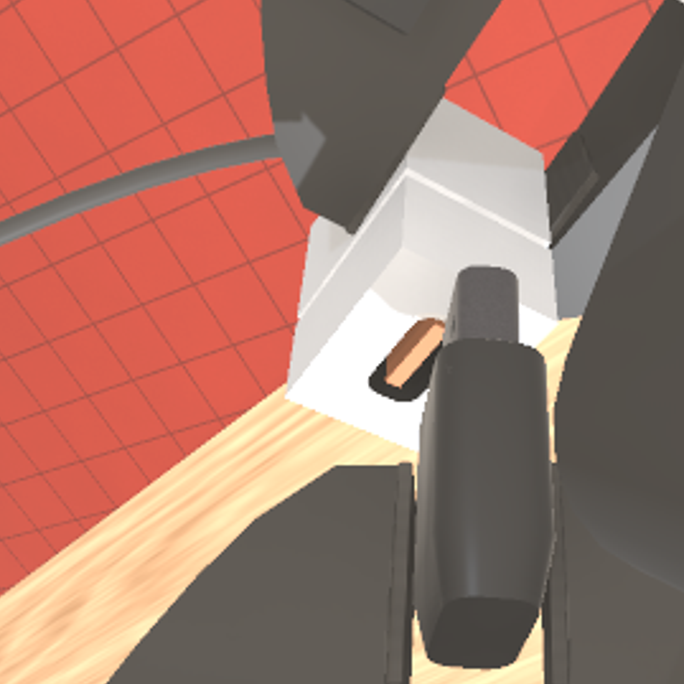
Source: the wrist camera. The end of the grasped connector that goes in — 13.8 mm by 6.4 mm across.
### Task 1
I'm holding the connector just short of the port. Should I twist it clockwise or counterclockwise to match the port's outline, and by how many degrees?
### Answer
Clockwise, 23 degrees.
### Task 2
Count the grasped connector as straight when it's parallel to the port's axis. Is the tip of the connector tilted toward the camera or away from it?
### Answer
toward
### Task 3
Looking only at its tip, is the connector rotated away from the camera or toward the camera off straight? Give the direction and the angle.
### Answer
Toward the camera, 6°
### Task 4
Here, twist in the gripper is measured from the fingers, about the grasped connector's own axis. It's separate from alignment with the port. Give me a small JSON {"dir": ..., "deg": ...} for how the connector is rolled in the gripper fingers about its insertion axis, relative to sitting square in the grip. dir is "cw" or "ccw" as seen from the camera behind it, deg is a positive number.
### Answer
{"dir": "cw", "deg": 10}
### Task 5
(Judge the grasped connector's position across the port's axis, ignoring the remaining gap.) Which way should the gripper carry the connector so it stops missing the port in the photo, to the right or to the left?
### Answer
It should carry it to the left.
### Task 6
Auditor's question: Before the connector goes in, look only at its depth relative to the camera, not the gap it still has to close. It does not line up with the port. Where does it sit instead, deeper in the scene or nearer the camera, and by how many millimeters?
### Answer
Nearer the camera, 10 mm
